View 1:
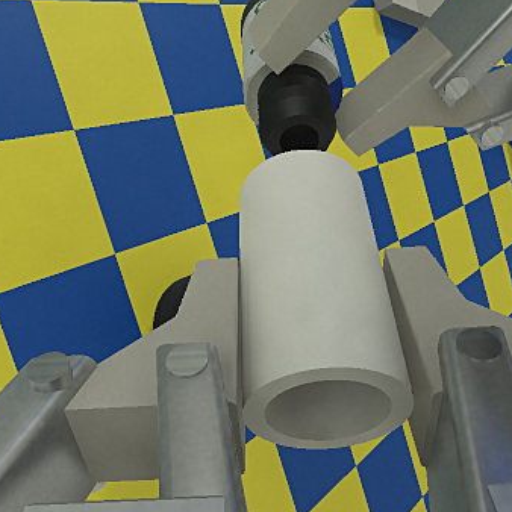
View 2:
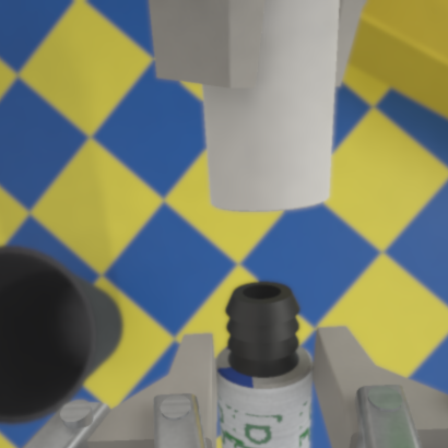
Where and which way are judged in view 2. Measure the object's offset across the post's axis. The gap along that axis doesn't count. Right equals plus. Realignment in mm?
-1.5 mm
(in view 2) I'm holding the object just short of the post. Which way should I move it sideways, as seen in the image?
Left.
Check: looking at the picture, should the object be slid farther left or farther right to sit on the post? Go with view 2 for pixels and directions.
Farther left
